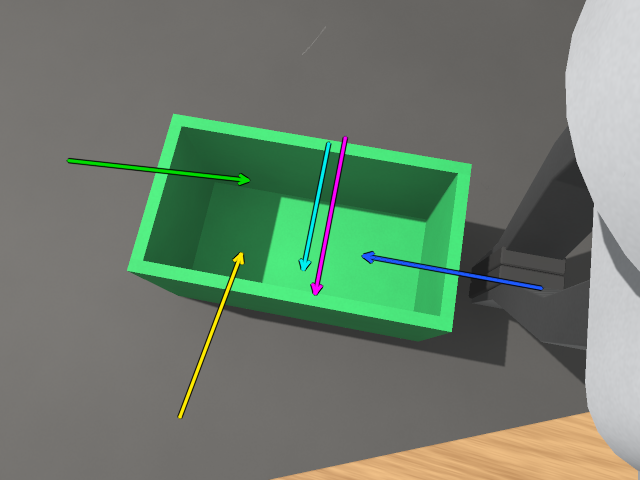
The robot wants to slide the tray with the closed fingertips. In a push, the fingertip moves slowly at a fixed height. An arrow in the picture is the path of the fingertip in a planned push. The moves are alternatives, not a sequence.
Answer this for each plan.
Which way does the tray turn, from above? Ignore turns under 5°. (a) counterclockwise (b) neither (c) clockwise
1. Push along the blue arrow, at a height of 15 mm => b
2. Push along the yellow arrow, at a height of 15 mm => c
